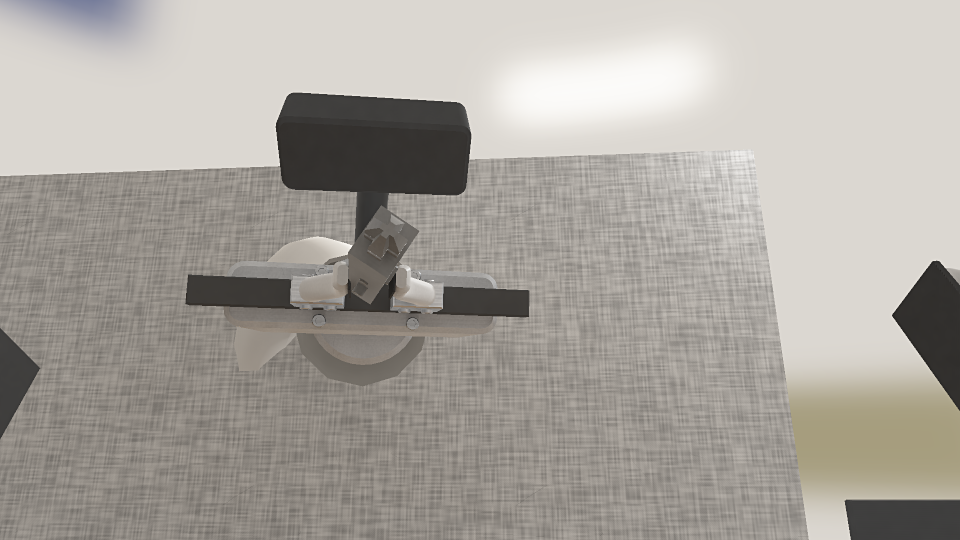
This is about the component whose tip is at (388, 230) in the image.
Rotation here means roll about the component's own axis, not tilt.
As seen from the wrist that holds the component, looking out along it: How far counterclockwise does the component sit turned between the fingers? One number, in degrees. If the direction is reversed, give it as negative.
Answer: 31
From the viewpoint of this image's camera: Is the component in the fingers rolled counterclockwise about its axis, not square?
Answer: no
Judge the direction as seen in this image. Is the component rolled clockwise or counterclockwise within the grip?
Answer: clockwise
